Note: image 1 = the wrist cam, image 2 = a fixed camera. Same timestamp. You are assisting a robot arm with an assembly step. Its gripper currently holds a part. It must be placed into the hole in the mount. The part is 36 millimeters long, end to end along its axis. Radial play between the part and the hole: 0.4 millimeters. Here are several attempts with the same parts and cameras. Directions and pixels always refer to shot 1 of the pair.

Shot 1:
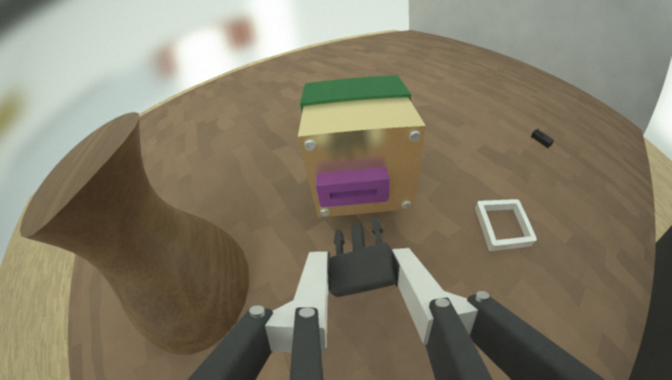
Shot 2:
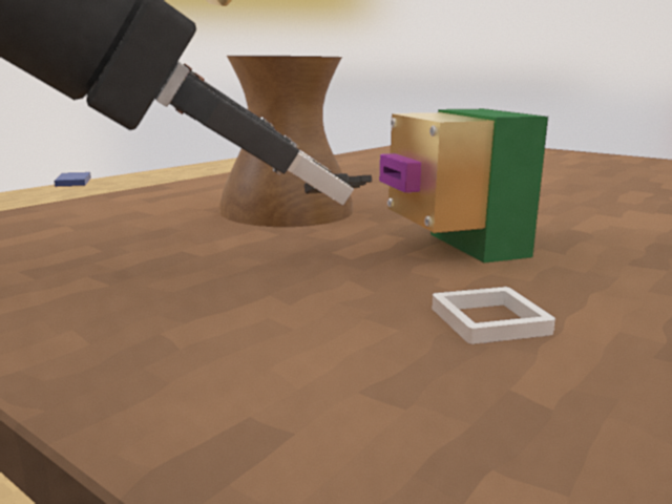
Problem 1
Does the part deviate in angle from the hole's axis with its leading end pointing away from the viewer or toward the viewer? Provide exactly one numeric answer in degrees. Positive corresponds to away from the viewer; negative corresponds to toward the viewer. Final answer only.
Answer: 0

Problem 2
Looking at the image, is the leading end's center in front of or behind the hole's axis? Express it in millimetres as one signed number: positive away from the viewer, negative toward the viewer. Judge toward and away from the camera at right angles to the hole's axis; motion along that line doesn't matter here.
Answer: 5

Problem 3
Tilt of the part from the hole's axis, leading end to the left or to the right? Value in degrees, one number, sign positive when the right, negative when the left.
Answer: 0

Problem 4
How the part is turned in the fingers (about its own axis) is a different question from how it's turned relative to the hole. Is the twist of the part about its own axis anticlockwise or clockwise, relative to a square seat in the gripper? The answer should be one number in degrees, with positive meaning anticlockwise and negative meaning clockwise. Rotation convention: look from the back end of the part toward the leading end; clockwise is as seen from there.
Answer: 26
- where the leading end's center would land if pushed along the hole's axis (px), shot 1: x=354, y=199

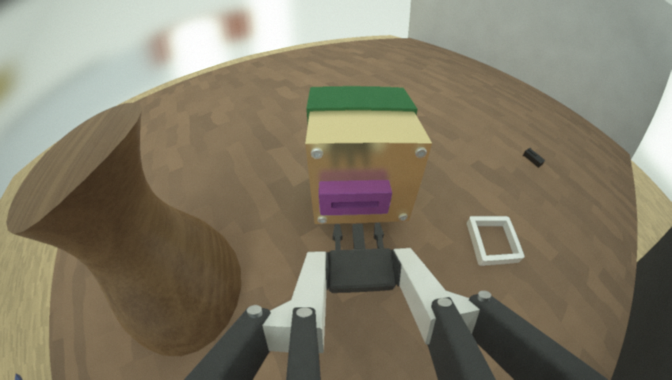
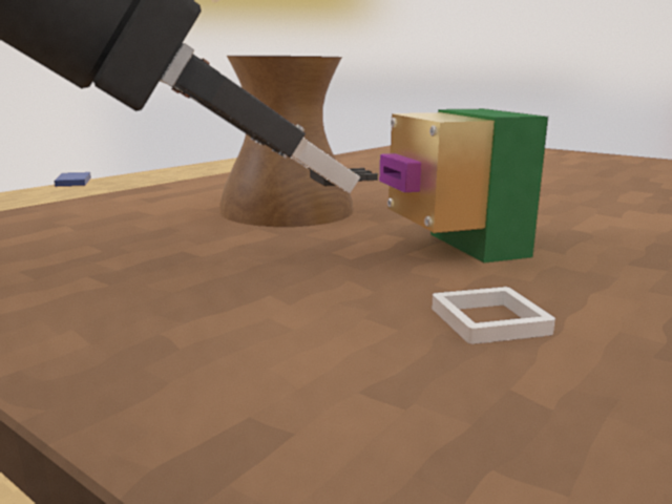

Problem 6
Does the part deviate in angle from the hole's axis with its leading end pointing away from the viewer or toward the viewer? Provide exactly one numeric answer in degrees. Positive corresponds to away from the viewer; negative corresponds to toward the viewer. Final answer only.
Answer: 0

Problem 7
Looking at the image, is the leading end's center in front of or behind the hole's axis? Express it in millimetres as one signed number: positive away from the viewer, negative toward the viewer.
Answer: 0

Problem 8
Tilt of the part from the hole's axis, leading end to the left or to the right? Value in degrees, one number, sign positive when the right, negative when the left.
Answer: 0

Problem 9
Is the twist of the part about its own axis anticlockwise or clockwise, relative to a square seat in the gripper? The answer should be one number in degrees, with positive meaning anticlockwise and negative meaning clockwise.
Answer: 0
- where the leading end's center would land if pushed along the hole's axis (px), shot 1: x=355, y=204

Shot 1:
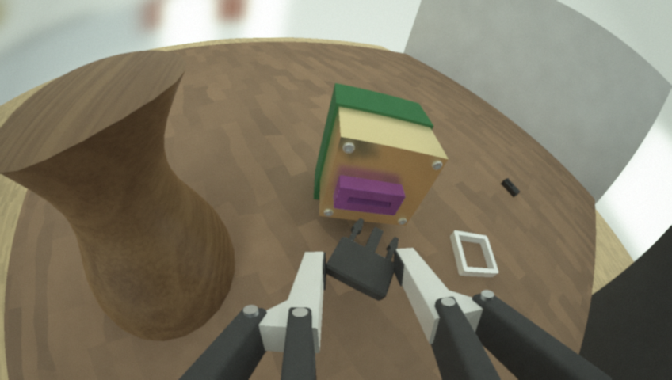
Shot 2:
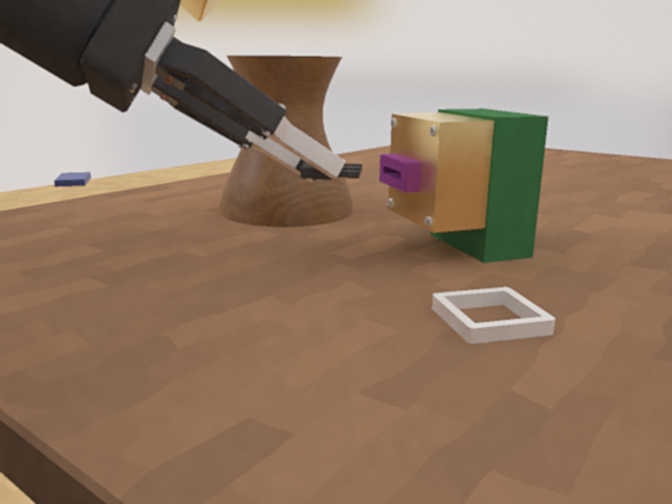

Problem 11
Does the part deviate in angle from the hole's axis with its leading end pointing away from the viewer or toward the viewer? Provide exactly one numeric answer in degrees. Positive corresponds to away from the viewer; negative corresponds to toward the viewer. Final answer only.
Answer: 13

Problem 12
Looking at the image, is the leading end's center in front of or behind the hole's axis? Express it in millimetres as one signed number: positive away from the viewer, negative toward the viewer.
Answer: -2

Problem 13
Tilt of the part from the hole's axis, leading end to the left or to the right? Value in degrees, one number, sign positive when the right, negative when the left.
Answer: 23

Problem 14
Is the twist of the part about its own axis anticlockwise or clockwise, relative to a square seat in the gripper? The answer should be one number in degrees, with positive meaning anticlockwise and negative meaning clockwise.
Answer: -18
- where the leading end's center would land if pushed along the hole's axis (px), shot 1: x=373, y=200

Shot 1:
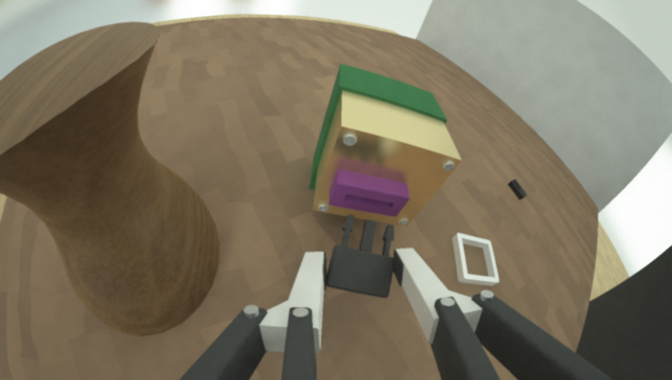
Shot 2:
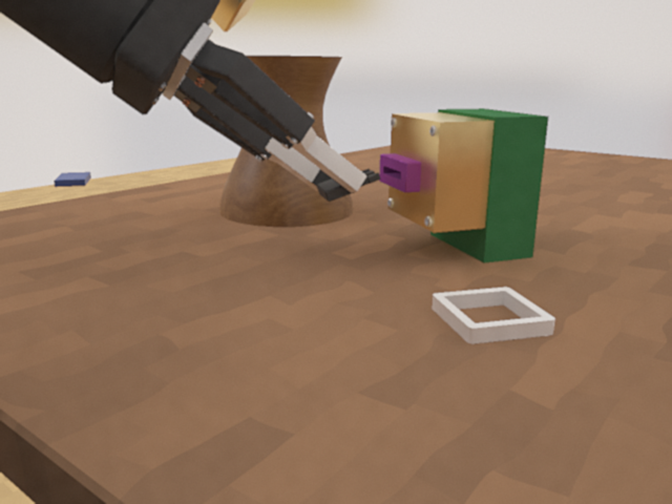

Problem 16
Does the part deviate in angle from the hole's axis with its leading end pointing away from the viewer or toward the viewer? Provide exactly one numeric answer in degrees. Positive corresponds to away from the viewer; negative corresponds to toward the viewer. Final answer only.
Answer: -15

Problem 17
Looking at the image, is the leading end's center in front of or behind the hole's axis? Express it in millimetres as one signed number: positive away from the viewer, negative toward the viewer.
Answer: 0

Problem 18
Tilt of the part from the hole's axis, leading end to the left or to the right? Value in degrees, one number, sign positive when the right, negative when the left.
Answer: 13

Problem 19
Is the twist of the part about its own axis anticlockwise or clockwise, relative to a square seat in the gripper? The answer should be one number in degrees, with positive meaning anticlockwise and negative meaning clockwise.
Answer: -9
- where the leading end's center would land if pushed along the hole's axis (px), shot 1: x=369, y=201

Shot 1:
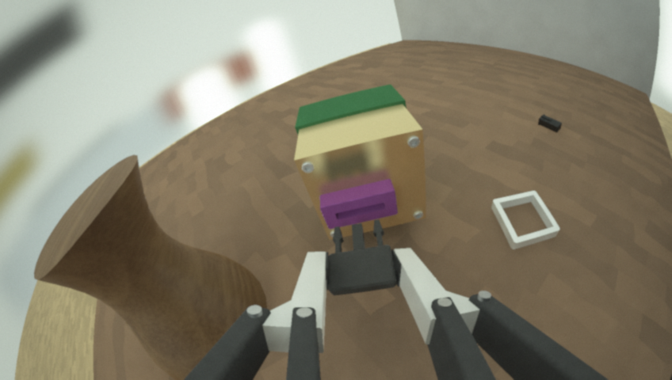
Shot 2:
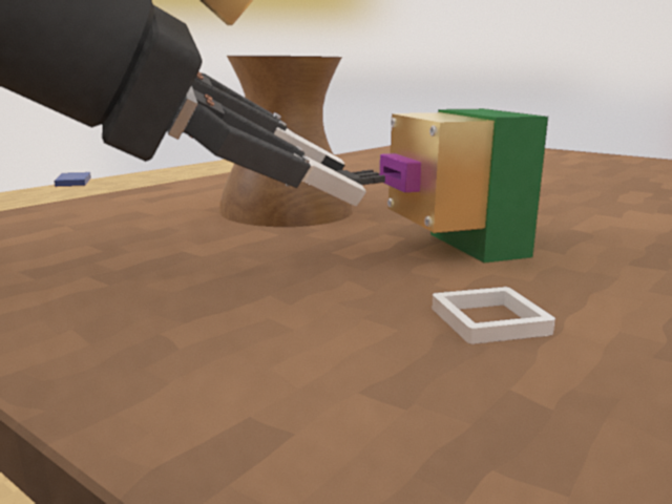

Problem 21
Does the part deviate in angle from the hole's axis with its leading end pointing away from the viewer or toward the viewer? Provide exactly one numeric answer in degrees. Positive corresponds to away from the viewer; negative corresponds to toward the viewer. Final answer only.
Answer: -5

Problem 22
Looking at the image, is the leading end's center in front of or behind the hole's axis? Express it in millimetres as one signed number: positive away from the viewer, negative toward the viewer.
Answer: 2

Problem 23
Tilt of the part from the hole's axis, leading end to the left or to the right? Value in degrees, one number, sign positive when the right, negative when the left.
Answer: 3

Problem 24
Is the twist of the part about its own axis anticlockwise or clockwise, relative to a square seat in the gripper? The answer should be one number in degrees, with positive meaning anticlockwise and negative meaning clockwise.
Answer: 14
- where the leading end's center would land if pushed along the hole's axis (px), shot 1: x=355, y=215
